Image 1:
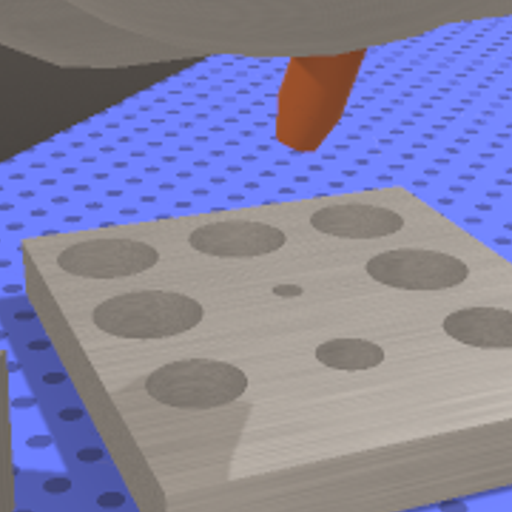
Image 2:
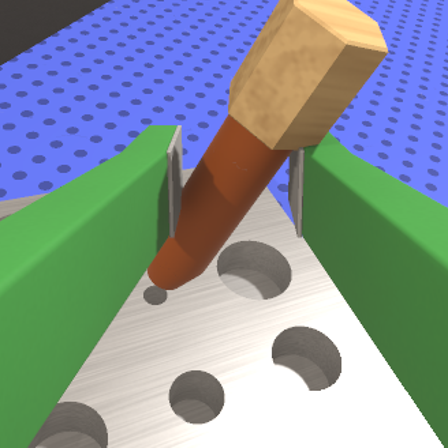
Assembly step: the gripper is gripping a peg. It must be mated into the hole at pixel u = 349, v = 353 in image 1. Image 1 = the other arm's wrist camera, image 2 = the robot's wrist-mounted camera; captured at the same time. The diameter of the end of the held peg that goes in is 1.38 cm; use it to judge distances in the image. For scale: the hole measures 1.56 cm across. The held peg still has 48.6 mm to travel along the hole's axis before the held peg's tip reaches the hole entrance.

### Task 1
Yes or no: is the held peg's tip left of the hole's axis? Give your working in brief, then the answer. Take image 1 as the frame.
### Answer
Tip at (296, 142), hole at (349, 353)
Gap along the axis ≈ 48.6 mm
Pushed straight in, it lands at (293, 351)
Its miss has a component of 56.5 px left
Scale that way ≈ 4.46 px/mm
Offset = 56.5 / 4.46 = 12.7 mm
=> Yes

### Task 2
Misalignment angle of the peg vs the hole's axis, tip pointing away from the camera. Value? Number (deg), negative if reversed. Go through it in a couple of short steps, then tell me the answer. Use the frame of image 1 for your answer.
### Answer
If it were straight, the peg would be seen about 72° from end-on
It's seen about 71° from end-on
Its upper end leans 72 - 71 = 1° toward the camera, so its tip points away from the camera
=> 1

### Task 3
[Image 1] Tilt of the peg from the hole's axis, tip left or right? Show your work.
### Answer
Tip at (296, 142)
10 mm back along its center line: (312, 98)
If it were straight, that would be at (296, 94)
The difference has a component of 15.7 px right
At about 4.95 px/mm, that's 15.7 / 4.95 = 3.2 mm
Its upper end leans asin(3.2 / 10) = 19° that way, so its tip points left
=> Left
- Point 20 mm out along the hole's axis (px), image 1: (352, 272)
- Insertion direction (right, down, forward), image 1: [-0.01, 0.89, 0.46]
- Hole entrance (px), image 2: (196, 396)
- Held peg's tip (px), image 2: (165, 273)
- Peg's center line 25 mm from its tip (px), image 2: (212, 202)
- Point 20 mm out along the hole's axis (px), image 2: (205, 353)
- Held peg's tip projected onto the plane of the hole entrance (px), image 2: (151, 391)

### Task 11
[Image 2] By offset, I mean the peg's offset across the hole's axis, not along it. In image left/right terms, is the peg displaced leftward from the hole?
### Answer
Yes

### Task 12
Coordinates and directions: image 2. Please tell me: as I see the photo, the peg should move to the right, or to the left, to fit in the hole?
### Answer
To the right
